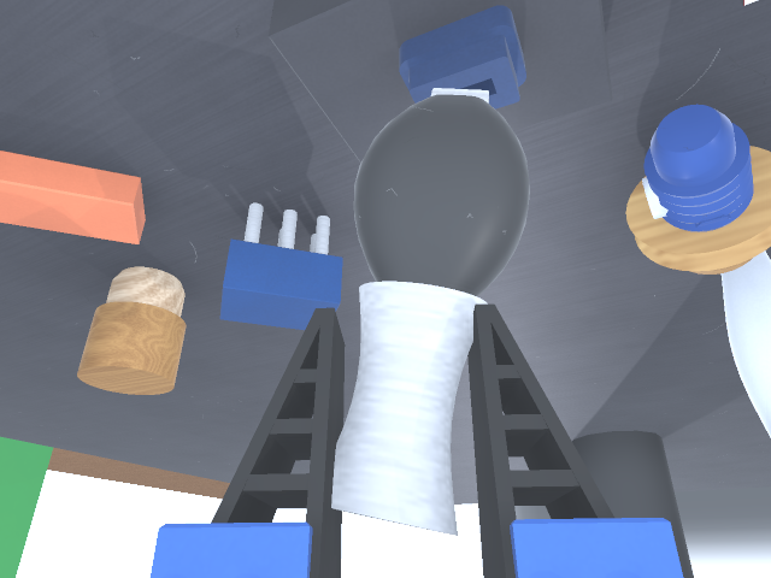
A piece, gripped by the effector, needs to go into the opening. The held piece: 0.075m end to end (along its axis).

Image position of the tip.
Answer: (461, 94)

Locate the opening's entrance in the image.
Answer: (465, 95)

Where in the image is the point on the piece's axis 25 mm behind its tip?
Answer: (440, 204)

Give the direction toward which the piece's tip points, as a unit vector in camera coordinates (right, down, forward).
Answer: [0.20, -0.90, 0.39]

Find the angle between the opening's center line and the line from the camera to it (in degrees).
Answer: 43

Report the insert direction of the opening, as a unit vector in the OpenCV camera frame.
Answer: [0.01, -0.88, 0.47]

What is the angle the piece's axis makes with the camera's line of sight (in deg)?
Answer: 46

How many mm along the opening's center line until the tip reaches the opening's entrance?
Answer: 6.3 mm

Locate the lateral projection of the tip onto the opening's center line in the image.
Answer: (467, 118)

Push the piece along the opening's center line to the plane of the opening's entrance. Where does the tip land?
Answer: (459, 71)

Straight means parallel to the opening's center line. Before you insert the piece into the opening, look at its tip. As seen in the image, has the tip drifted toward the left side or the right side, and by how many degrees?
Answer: The right side, 12 degrees

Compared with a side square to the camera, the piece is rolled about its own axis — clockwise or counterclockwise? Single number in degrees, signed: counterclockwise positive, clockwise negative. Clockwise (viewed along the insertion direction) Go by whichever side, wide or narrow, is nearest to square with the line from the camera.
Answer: 9

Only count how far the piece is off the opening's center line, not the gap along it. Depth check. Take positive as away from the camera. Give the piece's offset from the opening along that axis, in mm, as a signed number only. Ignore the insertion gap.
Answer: -6.3

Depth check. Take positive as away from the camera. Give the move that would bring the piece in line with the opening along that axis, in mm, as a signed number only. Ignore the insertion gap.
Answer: +6.3

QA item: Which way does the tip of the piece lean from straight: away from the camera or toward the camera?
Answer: The tip leans 2° toward the camera.

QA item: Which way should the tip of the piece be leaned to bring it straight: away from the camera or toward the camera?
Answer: The tip should be leaned 2° away from the camera.

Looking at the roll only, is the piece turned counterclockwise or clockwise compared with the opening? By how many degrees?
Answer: 17 degrees clockwise

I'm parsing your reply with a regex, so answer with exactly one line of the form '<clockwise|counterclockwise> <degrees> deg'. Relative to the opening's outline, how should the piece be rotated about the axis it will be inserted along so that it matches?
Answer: counterclockwise 17 deg

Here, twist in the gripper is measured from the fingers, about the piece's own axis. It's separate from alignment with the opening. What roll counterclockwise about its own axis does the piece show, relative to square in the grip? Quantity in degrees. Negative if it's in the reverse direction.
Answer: 6

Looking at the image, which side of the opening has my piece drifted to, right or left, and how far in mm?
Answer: Left, 0.8 mm
